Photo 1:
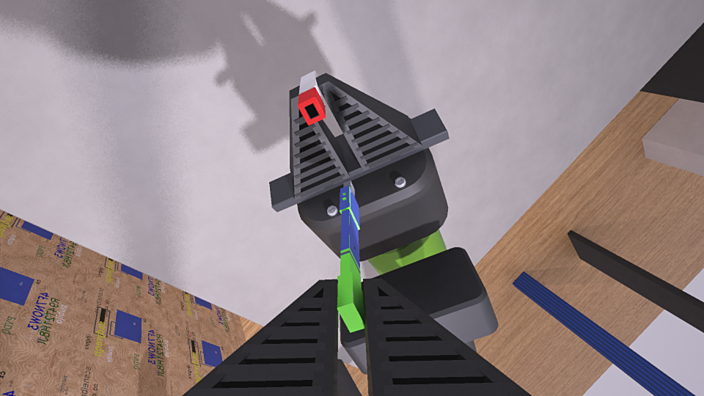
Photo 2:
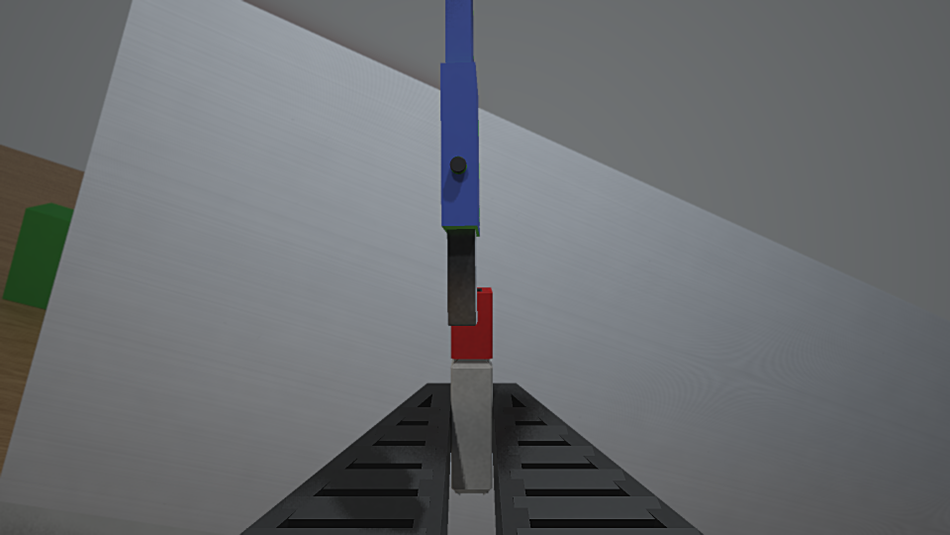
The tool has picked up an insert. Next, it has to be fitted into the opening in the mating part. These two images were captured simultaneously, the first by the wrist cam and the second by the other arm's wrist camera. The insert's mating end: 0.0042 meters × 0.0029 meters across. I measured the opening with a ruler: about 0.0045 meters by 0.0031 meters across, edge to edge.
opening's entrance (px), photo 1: (311, 111)
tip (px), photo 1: (349, 186)
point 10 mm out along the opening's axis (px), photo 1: (311, 122)
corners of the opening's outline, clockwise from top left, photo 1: (304, 107), (312, 103), (318, 115), (310, 118)
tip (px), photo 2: (463, 324)
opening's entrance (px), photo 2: (471, 290)
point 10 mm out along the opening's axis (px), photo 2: (471, 231)
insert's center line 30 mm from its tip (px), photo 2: (460, 49)
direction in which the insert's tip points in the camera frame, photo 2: [0.01, 1.00, -0.07]
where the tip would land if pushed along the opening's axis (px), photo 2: (463, 329)
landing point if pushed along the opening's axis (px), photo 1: (349, 185)
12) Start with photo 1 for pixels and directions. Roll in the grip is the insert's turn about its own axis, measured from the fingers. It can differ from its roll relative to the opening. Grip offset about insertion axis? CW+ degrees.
-21°
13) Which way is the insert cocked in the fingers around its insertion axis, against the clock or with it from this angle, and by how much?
Against the clock, 21°
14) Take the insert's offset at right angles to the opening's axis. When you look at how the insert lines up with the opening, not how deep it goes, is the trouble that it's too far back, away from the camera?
Yes
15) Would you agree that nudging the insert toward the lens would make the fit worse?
No
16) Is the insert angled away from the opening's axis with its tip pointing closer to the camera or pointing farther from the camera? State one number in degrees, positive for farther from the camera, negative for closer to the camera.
7
